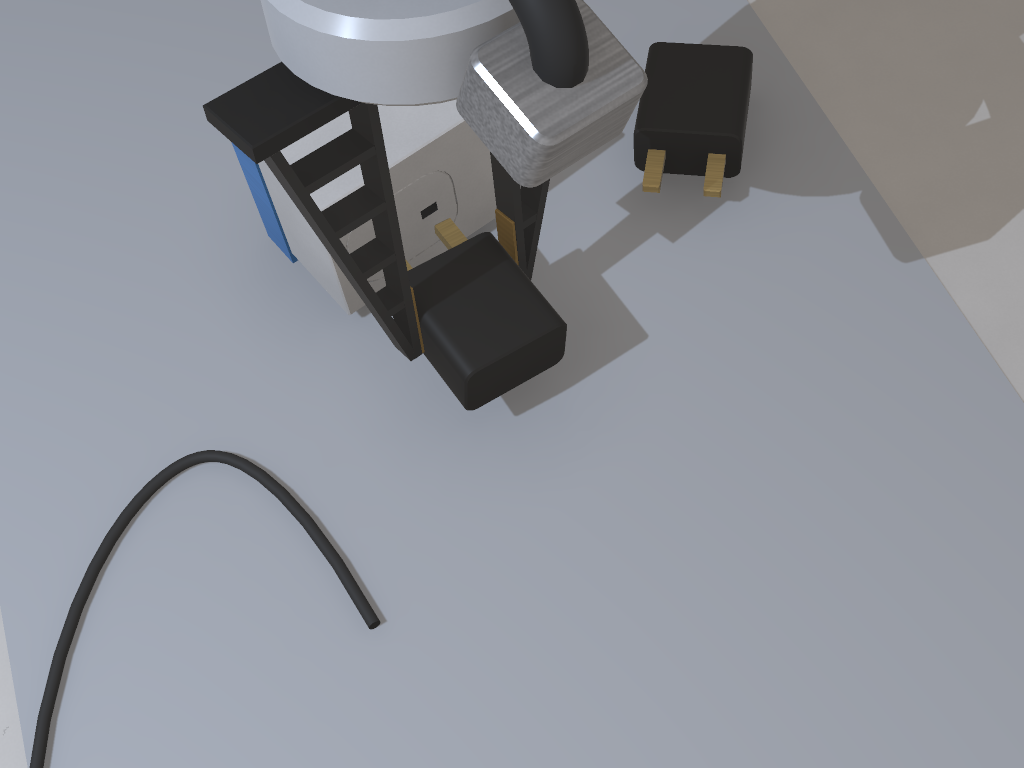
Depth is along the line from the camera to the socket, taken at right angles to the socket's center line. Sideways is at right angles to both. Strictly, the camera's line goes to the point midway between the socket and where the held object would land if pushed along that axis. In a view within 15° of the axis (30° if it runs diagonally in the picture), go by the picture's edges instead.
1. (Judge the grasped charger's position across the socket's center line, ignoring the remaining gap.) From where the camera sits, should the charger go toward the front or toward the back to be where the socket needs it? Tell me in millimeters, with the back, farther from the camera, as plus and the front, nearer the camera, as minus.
+1.6 mm
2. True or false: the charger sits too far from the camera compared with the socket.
False
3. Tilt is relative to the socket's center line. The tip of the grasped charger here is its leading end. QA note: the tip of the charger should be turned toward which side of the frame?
Left
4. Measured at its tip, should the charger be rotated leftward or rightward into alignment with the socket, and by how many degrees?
Leftward, 5.4°
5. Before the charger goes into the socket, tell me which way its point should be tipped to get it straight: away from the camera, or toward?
Away
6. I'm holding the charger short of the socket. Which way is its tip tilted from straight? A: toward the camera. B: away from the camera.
A
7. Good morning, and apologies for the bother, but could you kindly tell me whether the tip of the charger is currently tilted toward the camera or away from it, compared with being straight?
Toward
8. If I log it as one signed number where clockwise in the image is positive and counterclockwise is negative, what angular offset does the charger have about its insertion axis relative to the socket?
5.1°
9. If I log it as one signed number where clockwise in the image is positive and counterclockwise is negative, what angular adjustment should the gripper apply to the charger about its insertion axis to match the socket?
-5.1°
